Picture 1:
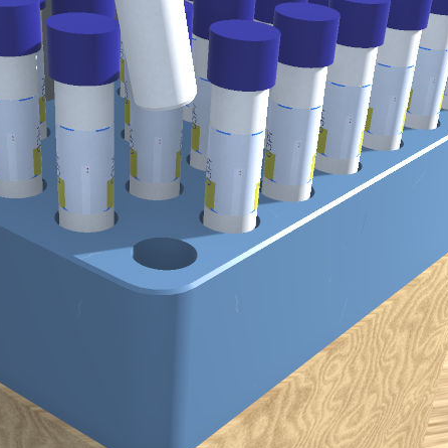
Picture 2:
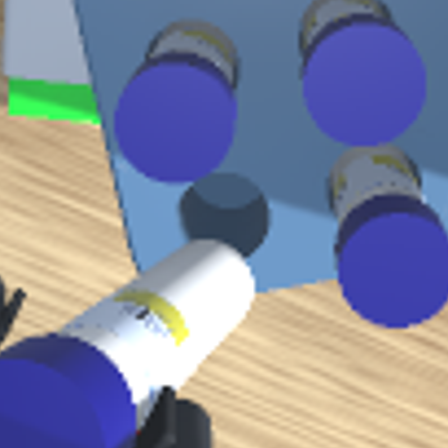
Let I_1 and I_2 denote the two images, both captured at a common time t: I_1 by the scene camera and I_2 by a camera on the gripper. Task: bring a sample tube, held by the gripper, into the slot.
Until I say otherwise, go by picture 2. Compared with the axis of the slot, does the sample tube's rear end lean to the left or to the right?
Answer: left
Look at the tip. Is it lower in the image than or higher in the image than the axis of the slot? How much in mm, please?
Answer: lower, 0.2 mm
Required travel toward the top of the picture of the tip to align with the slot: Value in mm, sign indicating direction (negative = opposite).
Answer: +0.2
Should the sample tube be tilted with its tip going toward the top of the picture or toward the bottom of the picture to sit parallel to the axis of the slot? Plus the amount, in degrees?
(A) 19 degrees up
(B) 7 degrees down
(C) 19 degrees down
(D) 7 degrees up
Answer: D
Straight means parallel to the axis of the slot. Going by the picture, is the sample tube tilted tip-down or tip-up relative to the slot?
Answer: tip-down
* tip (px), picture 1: [166, 100]
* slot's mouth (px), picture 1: [164, 253]
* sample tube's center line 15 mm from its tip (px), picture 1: [154, 32]
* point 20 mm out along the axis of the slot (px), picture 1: [167, 179]
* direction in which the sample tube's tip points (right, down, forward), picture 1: [0.12, 0.80, 0.59]
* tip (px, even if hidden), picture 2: [208, 285]
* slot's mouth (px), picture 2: [223, 218]
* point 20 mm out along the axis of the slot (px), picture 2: [219, 249]
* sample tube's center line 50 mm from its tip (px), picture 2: [125, 356]
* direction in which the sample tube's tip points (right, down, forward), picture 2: [0.22, -0.16, 0.96]
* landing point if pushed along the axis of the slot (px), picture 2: [216, 219]
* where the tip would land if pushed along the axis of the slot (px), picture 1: [161, 254]
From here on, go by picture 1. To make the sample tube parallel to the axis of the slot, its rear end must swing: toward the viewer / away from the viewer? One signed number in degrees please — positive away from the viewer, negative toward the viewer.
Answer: 0
